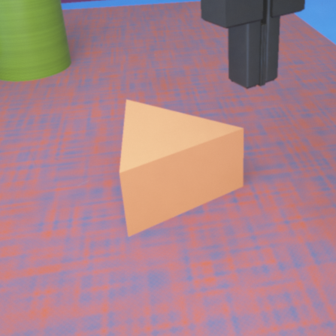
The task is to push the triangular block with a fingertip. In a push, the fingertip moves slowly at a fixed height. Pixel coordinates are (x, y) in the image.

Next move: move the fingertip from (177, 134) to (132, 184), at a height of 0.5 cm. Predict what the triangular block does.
It slides, and turns counterclockwise by about 60° (seen from above).
